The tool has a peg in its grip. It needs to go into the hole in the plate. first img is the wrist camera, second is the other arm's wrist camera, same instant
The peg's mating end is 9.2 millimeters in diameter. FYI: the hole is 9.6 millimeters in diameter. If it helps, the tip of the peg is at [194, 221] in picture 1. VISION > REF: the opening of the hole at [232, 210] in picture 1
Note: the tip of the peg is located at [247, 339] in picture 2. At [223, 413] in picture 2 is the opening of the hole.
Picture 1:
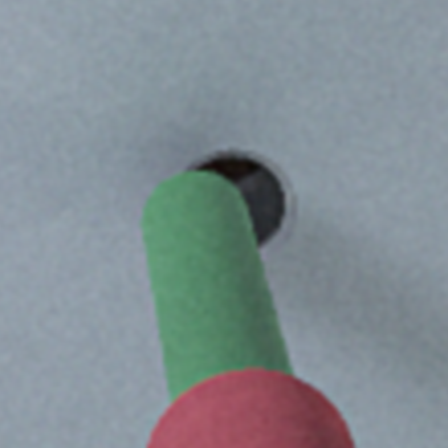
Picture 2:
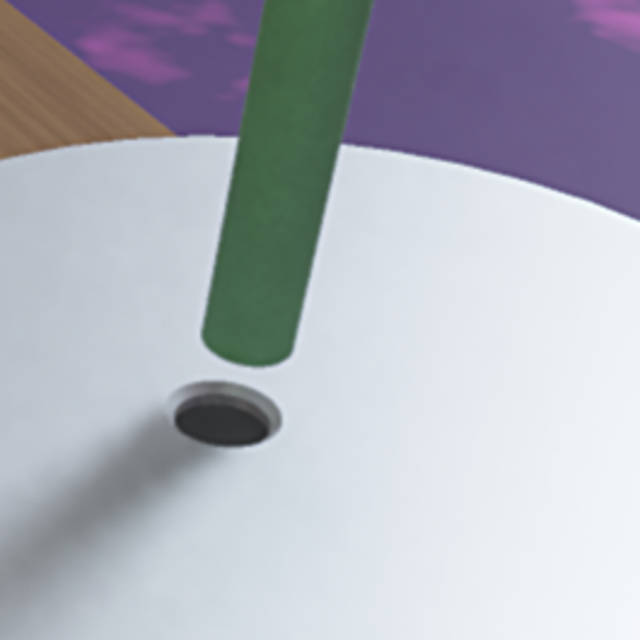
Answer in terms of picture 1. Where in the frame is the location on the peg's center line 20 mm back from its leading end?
[214, 311]

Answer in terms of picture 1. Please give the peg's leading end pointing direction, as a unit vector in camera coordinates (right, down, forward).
[-0.07, -0.32, 0.94]

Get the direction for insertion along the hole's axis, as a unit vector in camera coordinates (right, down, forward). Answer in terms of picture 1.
[-0.03, -0.36, 0.93]

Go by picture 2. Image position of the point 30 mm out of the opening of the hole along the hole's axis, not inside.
[266, 136]

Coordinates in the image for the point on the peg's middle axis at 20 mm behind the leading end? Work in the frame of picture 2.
[285, 160]

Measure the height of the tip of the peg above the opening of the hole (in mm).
6

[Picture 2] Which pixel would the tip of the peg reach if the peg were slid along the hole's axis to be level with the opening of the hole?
[238, 393]

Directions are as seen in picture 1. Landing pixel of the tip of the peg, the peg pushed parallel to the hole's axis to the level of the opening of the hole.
[192, 193]

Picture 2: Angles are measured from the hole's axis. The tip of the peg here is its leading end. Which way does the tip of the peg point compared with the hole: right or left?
Left

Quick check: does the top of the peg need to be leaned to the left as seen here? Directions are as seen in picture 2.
Yes.

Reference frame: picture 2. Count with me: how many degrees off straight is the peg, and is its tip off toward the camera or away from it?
2 degrees, away from the camera.

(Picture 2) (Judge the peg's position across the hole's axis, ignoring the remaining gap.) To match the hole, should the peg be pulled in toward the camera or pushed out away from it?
Pulled in

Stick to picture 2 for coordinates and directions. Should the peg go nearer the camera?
Yes

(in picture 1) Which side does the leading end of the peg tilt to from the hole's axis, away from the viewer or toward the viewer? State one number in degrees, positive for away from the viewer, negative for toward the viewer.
2
